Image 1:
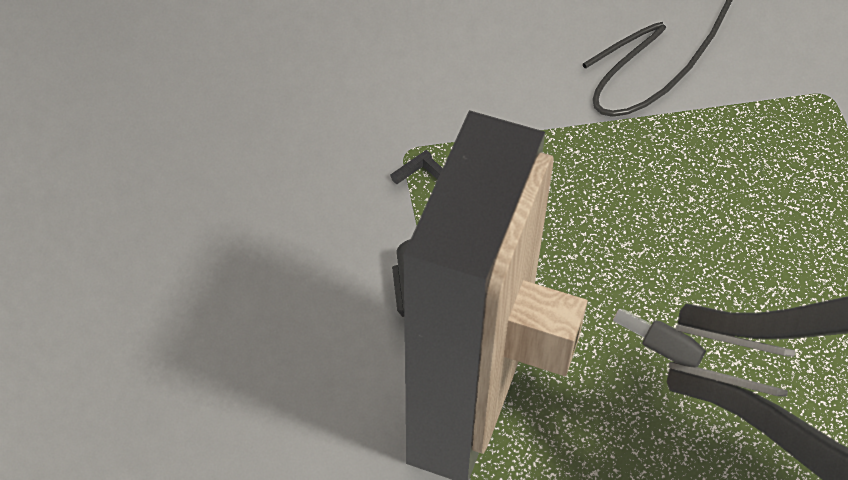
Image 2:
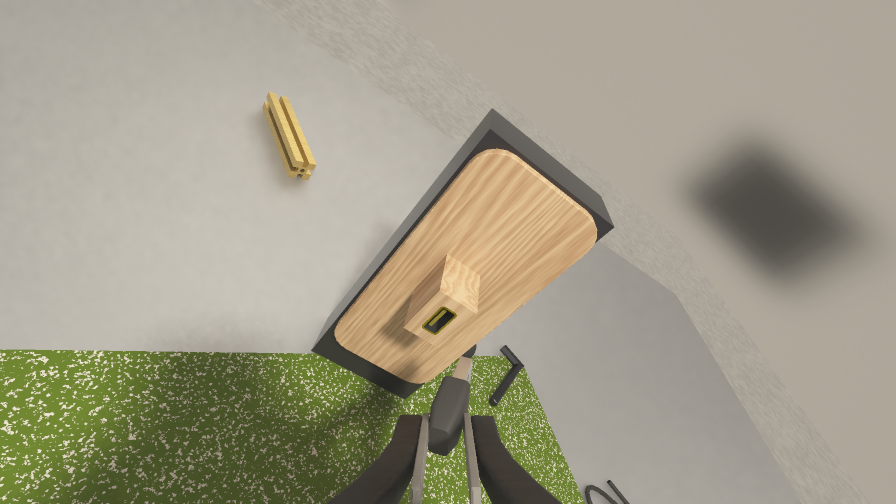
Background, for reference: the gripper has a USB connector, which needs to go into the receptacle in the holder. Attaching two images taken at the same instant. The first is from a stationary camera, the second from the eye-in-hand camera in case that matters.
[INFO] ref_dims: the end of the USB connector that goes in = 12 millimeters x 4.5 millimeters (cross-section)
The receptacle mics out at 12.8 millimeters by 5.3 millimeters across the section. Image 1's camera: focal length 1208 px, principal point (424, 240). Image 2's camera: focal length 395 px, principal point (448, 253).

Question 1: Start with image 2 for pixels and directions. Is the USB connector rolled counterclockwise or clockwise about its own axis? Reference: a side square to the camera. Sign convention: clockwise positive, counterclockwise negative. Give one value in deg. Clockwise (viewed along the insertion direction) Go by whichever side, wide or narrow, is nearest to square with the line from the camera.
-11.4
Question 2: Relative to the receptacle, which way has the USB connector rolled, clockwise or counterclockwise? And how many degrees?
34.6° counterclockwise
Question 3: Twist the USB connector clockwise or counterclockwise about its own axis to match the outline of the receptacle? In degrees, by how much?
34.6° clockwise
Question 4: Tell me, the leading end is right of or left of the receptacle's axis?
Right
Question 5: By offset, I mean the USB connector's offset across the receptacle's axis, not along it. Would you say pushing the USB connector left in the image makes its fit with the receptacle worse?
No
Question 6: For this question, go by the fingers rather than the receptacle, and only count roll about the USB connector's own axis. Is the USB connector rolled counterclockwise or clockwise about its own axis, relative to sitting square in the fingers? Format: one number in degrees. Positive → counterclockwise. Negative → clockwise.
-2.5
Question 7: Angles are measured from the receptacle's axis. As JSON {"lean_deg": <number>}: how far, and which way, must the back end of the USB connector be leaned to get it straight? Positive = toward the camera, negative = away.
{"lean_deg": -7.2}
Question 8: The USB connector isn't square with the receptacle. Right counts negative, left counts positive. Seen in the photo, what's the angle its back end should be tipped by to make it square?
-11.2°
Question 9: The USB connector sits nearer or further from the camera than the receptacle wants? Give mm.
Further, 11.7 mm.
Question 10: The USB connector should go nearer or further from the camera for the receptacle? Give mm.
Nearer, 11.7 mm.
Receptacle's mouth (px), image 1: (576, 338)
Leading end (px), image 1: (618, 314)
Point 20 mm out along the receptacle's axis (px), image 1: (636, 357)
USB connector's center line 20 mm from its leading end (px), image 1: (672, 343)
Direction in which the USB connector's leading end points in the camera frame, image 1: [-0.83, -0.45, 0.31]
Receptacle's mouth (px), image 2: (439, 320)
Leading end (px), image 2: (465, 370)
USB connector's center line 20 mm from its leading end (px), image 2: (448, 414)
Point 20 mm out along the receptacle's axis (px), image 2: (430, 365)
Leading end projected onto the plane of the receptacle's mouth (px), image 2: (467, 347)
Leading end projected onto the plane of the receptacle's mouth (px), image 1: (588, 305)
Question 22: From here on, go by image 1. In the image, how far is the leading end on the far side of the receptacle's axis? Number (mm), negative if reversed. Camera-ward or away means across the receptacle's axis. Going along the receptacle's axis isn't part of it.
11.9
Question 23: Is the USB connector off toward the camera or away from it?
away
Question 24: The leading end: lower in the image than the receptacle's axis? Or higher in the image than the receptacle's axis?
Higher
